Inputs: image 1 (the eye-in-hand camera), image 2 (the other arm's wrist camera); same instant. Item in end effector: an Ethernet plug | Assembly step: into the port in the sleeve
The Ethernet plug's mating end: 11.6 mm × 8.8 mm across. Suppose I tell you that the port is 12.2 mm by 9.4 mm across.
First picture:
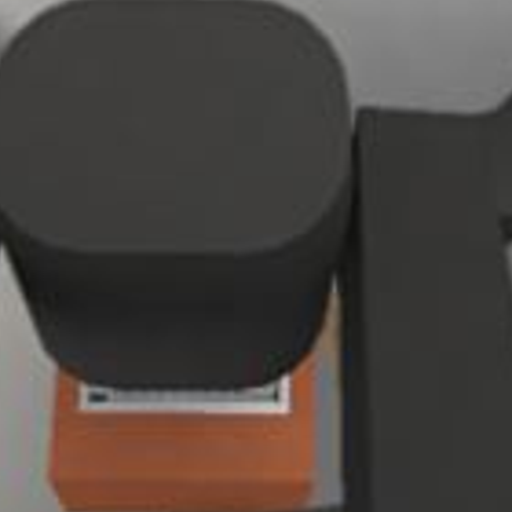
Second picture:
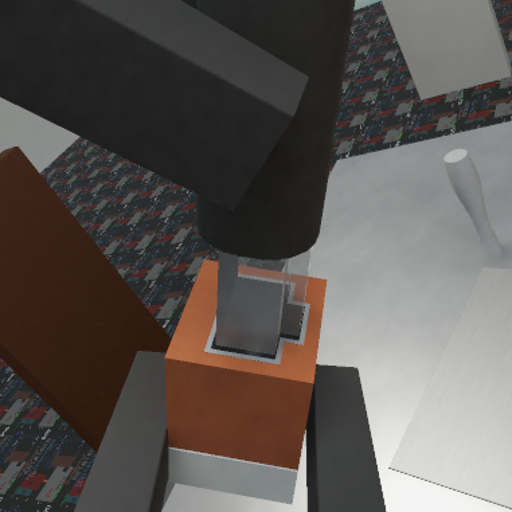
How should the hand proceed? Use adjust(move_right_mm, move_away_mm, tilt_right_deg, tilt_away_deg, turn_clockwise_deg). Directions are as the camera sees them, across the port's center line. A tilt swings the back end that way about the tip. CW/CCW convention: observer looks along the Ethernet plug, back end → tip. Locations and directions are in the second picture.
adjust(-0.2, 0.0, 0, 0, 0)
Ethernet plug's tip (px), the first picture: [185, 339]
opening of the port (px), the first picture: [186, 342]
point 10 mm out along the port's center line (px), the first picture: [183, 304]
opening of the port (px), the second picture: [253, 315]
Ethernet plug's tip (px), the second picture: [254, 314]
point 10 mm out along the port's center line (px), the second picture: [258, 248]
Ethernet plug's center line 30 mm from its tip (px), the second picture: [275, 72]
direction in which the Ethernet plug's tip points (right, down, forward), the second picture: [-0.10, 0.82, 0.56]
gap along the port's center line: 0.02 cm
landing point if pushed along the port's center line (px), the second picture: [254, 315]
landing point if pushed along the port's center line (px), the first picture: [185, 339]
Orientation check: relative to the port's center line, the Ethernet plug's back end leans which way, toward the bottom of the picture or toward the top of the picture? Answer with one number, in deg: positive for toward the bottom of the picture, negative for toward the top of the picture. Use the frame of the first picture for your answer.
0
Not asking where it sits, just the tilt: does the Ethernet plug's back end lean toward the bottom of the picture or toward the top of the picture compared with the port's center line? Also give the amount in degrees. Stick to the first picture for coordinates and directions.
0°
